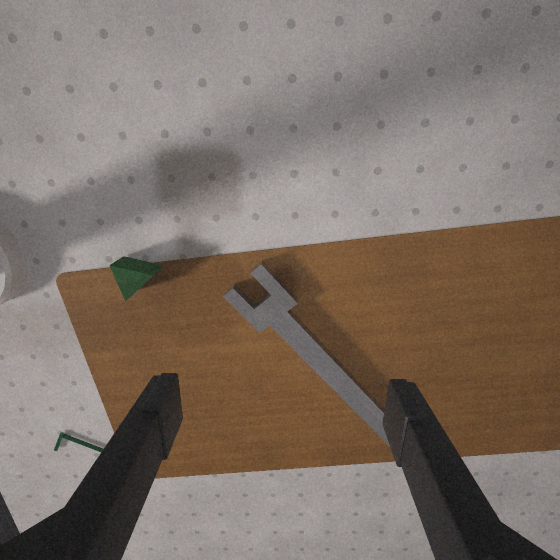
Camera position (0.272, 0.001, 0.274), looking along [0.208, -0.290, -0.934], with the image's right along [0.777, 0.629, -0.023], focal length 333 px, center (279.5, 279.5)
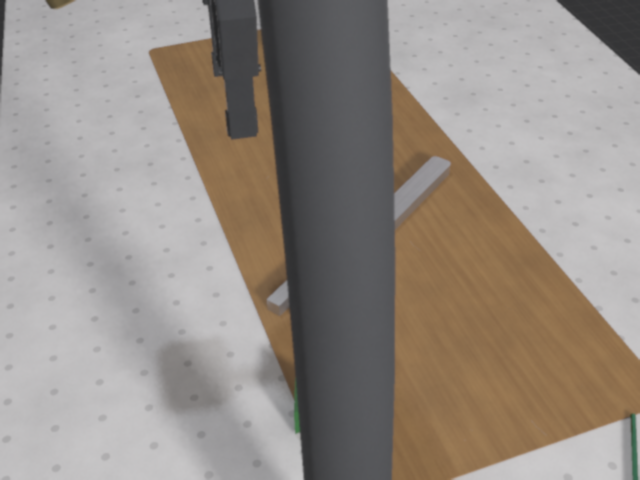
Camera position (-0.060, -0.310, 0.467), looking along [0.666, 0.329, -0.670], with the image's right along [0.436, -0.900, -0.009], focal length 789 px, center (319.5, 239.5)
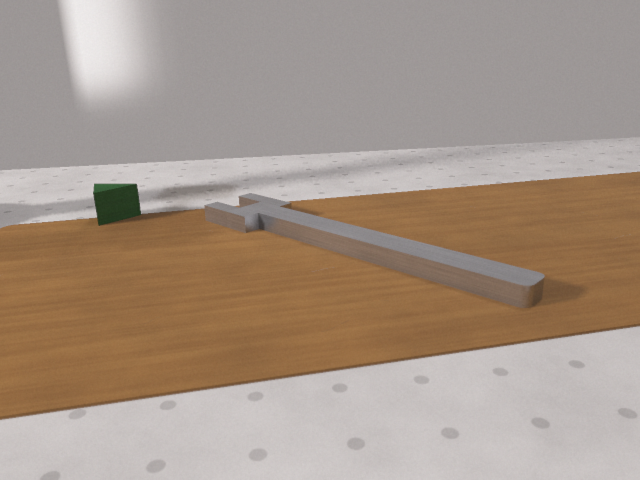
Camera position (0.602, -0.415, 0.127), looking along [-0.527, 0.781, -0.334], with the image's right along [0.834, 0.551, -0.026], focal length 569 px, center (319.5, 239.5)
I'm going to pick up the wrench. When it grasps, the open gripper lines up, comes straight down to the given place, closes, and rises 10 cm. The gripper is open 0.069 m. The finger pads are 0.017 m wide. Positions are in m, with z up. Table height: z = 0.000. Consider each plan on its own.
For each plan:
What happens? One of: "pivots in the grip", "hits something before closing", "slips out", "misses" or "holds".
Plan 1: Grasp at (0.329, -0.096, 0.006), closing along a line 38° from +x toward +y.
hits something before closing
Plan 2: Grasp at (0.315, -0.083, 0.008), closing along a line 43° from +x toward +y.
pivots in the grip
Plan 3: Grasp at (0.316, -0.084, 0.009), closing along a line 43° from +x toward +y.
pivots in the grip
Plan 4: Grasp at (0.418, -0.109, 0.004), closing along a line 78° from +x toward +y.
holds
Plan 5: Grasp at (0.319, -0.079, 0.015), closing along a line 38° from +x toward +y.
misses
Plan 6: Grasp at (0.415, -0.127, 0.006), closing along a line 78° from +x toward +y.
holds
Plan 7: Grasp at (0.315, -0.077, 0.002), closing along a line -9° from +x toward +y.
hits something before closing
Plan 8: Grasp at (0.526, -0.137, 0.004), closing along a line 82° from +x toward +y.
pivots in the grip
